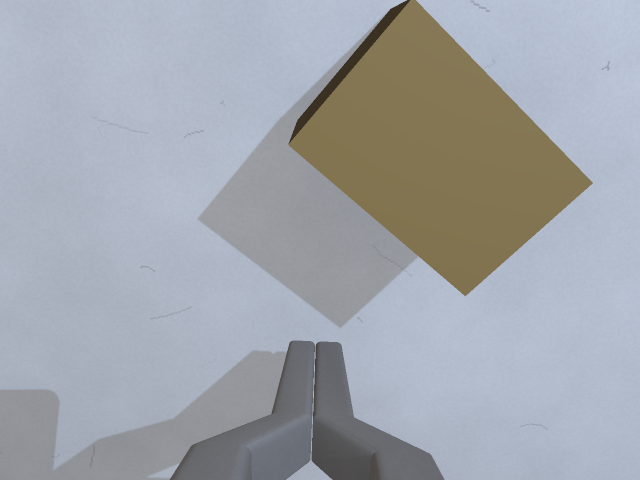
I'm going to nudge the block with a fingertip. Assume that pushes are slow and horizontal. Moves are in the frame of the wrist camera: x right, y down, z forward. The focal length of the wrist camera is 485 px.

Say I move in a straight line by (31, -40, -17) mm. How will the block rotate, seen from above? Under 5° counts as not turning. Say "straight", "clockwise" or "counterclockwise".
counterclockwise
